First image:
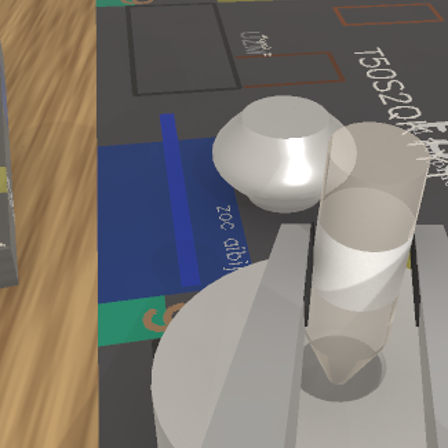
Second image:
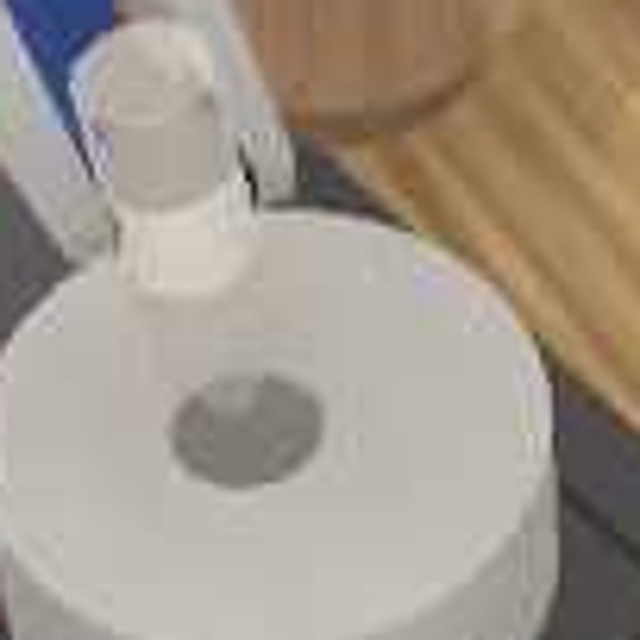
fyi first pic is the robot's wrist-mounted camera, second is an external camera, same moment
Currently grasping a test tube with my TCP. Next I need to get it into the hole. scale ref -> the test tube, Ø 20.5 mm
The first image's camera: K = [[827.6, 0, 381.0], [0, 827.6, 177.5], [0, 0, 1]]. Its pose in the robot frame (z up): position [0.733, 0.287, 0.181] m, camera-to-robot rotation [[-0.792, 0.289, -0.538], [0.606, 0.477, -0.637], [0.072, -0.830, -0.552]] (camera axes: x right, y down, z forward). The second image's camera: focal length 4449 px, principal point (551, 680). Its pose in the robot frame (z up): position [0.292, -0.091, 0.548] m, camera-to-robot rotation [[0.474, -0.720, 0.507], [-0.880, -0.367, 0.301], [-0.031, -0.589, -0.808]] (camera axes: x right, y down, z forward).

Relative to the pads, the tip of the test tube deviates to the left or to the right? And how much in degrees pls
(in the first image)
8° left
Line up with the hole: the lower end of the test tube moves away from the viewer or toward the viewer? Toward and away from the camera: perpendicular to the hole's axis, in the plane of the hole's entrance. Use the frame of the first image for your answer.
Away
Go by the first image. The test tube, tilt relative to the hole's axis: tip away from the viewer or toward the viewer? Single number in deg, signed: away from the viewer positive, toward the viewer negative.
4
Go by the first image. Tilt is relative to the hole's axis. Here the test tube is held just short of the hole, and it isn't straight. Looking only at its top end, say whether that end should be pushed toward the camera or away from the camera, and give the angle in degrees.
Away from the camera, 4°
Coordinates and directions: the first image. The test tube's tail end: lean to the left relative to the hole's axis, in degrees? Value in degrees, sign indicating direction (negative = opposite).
-4
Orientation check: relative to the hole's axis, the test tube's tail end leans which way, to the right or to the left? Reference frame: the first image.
Right
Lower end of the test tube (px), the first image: (337, 376)
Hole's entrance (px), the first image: (338, 364)
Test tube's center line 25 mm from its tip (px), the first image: (350, 307)
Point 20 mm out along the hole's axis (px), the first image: (341, 305)
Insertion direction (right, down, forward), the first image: [-0.07, 0.83, 0.55]
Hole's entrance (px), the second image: (246, 425)
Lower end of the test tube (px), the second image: (234, 403)
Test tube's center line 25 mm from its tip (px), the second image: (203, 292)
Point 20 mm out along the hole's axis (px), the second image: (235, 339)
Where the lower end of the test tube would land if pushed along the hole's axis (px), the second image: (235, 405)
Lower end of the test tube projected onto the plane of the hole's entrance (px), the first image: (337, 377)
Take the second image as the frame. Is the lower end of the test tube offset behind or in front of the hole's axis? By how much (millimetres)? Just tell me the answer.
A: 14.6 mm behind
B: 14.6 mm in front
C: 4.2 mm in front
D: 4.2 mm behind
D
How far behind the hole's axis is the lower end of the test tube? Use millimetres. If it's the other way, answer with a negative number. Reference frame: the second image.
4.2
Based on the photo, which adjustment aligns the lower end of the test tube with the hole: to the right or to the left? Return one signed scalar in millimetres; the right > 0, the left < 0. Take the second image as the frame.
1.3
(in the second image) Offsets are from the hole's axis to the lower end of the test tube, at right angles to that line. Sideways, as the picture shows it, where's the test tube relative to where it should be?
Too far left
